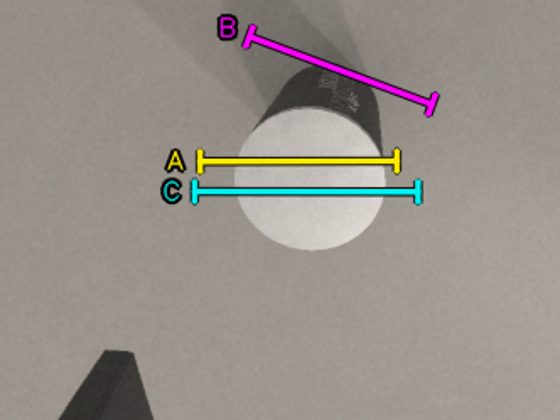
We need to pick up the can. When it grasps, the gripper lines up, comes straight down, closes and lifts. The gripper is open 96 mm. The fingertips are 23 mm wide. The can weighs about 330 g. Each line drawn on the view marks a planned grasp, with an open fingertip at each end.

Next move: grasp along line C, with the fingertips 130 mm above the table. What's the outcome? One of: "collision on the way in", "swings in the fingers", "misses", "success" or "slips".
misses
